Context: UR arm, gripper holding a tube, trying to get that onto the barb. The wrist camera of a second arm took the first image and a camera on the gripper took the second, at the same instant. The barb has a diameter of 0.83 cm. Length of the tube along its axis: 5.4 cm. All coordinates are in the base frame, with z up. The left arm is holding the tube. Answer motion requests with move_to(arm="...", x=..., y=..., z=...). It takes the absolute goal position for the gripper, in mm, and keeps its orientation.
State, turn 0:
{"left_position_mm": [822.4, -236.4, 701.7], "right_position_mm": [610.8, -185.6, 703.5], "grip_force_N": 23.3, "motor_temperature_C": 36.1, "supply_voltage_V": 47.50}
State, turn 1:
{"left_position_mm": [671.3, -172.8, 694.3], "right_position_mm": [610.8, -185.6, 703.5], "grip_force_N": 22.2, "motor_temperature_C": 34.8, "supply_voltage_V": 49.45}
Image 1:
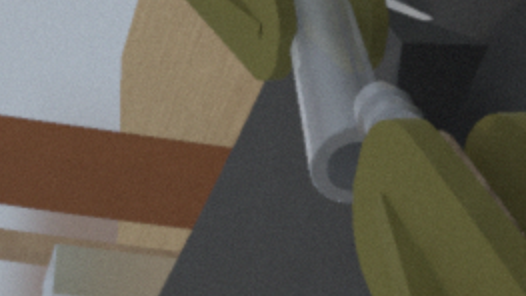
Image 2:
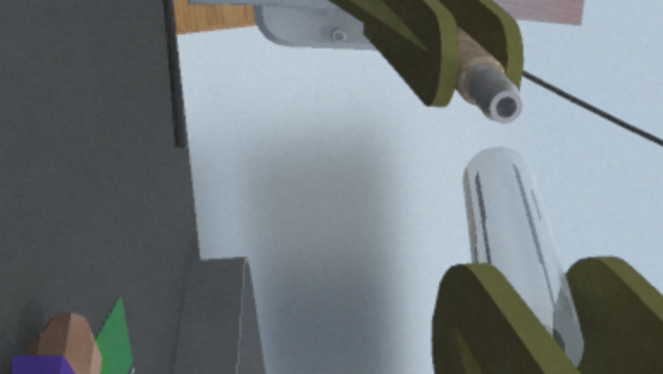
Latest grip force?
22.2 N
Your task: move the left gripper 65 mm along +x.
move_to(arm="left", x=736.3, y=-172.8, z=694.3)
